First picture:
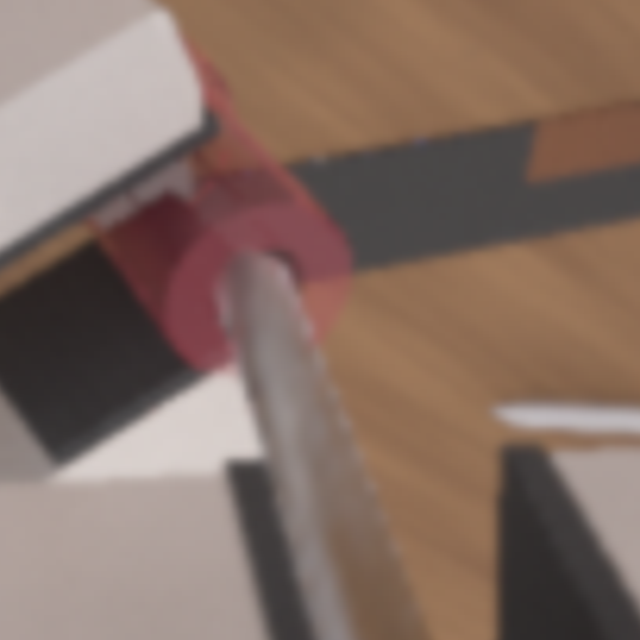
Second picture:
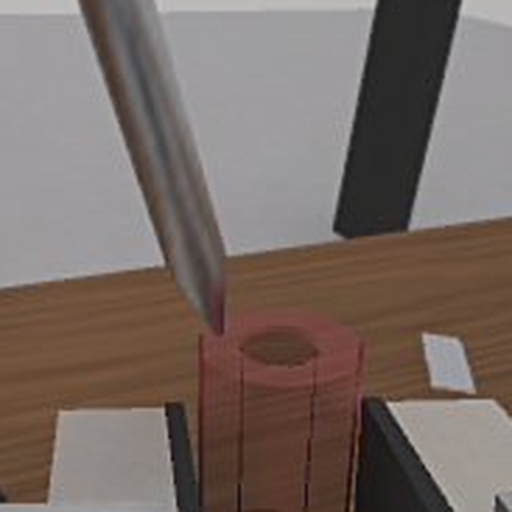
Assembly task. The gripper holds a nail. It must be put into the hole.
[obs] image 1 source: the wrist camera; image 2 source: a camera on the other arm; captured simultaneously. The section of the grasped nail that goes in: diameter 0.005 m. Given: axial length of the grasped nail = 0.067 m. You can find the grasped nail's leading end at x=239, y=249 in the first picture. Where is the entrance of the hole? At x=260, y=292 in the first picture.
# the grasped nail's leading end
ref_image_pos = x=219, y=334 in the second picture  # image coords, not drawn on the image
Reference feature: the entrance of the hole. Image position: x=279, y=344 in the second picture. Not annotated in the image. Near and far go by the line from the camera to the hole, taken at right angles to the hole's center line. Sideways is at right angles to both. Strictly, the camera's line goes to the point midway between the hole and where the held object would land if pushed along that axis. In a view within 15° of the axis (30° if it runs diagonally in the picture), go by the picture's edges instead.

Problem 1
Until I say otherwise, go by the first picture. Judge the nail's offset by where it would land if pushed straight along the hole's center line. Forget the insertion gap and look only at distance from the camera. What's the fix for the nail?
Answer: Move it away from the camera.
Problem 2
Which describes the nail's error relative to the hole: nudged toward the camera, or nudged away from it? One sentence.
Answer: It's nudged toward the camera.
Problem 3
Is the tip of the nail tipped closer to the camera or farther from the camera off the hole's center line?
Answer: farther
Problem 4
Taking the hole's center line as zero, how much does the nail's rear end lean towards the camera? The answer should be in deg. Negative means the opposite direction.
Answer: 17.4
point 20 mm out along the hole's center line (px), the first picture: x=387, y=450
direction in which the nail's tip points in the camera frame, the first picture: [0.02, -0.34, 0.94]
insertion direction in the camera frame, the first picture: [-0.27, -0.46, 0.84]
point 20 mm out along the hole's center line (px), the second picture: x=289, y=119
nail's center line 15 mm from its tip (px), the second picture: x=174, y=191
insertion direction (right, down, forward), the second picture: [0.05, 0.90, 0.43]
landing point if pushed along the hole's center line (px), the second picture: x=219, y=348
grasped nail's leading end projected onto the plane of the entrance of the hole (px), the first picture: x=232, y=239
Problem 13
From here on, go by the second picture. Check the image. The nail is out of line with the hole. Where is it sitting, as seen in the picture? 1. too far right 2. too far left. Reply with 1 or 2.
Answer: 2
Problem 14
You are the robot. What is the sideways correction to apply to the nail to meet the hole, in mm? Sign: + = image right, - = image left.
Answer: +5.2 mm
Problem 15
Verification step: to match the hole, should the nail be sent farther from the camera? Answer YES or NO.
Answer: YES
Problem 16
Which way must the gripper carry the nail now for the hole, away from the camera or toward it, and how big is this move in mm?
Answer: Away from the camera, 1.1 mm.
